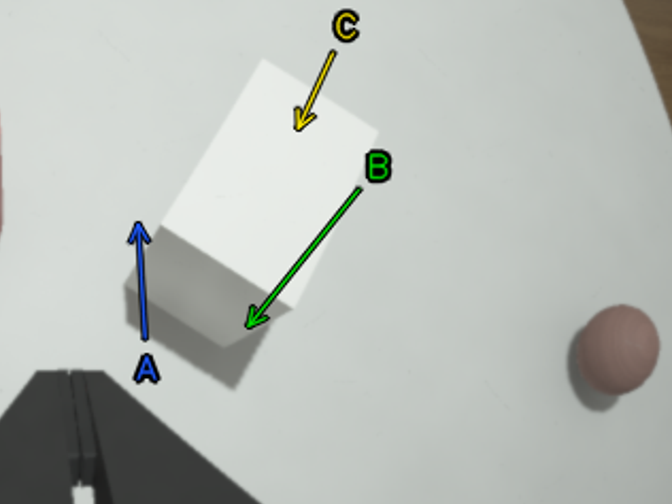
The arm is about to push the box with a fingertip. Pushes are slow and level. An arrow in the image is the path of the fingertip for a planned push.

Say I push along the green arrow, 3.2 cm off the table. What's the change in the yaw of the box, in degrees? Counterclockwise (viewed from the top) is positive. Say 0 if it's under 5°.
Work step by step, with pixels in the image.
The push goes from [359, 189] to [248, 325].
In the image, it goes mostly down.
The center of mass is at [244, 214]. Projected to the push's height, it's at [240, 219].
The push's line passes right of the center of mass.
Pushing down, right of the center of mass, turns it clockwise.
Answer: -8
